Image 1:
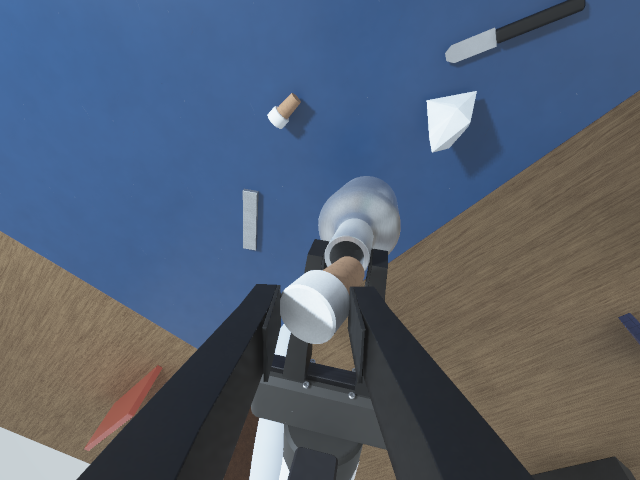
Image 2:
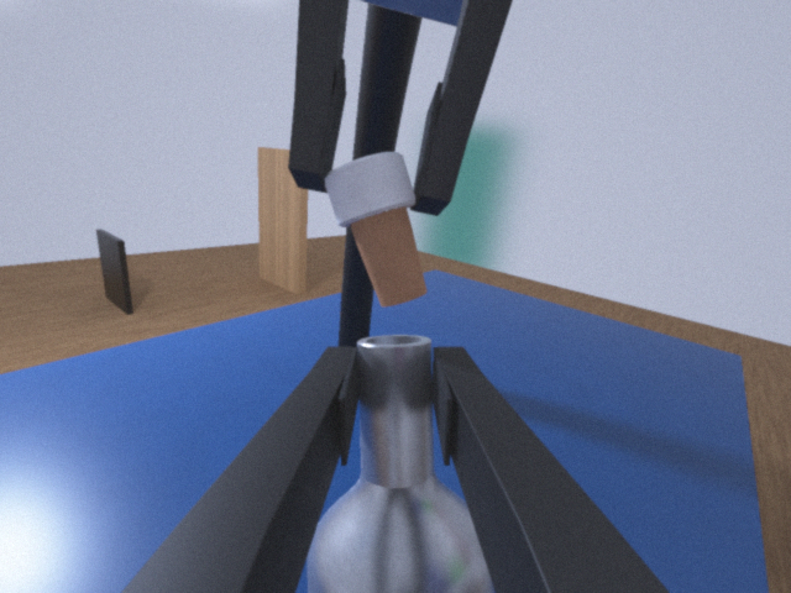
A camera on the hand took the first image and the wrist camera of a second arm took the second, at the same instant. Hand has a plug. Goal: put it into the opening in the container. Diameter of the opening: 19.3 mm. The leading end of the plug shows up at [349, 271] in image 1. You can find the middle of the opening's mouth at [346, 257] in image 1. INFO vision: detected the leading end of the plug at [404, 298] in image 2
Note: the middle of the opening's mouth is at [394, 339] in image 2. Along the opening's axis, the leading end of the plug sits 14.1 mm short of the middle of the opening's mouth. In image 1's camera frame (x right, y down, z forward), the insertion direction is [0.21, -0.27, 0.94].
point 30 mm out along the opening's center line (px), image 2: [392, 251]
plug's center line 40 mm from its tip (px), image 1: [310, 310]
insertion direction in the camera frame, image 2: [0.03, 1.00, 0.04]
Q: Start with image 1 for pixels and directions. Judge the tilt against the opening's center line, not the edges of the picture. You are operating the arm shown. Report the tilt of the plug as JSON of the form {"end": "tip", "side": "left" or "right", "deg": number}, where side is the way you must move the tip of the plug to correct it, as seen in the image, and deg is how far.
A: {"end": "tip", "side": "left", "deg": 15}
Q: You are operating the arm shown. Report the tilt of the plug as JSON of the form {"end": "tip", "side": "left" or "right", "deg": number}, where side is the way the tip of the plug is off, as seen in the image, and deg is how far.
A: {"end": "tip", "side": "right", "deg": 15}
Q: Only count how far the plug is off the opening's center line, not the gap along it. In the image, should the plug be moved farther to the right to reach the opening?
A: No
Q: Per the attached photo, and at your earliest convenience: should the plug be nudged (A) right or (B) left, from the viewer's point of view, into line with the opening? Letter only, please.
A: B
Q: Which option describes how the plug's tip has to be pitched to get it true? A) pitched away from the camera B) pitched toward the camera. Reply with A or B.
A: A
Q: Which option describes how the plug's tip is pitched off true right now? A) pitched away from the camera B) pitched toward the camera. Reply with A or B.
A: B
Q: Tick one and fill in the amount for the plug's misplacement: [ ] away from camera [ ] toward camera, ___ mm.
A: Away from camera, 1 mm
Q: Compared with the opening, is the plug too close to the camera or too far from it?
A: Too far
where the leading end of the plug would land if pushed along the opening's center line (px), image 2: [405, 340]
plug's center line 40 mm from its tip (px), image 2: [367, 181]
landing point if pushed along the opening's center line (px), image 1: [352, 261]
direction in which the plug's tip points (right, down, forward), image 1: [0.47, -0.31, 0.82]
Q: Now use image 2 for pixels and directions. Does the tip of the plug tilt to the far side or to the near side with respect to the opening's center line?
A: far side
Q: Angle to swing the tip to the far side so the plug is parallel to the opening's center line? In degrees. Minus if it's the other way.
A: -6
